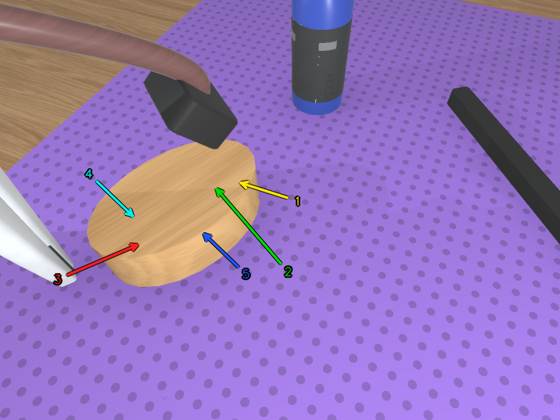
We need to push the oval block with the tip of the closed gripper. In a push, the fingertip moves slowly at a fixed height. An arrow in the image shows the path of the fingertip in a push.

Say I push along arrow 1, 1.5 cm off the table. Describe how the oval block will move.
It slides, and turns counterclockwise by about 15° (seen from above).
